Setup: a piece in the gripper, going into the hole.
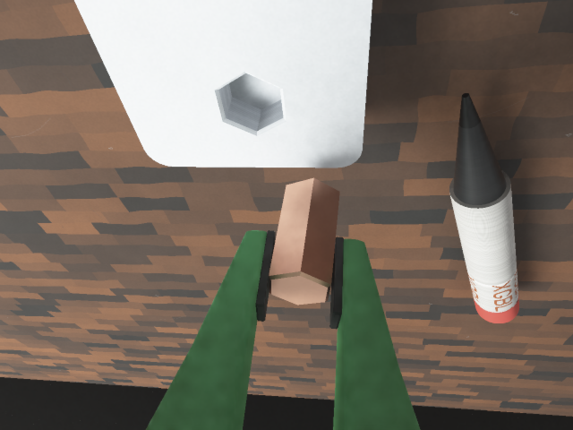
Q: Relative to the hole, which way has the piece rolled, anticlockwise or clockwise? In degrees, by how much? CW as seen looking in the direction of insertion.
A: clockwise, 6°
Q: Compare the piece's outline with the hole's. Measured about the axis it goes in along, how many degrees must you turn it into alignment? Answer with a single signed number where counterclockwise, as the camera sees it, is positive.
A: +6 degrees
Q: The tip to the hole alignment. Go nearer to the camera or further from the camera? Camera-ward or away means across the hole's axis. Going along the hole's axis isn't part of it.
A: nearer
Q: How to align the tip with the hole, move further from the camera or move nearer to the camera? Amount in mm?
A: nearer, 21.7 mm
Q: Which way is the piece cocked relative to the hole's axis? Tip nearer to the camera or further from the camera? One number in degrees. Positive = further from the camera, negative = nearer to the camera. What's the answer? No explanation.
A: -2
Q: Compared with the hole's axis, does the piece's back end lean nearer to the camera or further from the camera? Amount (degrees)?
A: further, 2°
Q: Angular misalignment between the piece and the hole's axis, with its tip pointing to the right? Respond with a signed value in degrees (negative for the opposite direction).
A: +2
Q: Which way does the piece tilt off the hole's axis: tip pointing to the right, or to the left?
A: right
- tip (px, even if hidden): (312, 196)
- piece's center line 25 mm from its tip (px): (301, 273)
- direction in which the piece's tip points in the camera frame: [0.15, -0.79, 0.59]
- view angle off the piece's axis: 51°
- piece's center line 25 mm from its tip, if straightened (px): (305, 272)
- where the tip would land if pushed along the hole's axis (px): (313, 176)
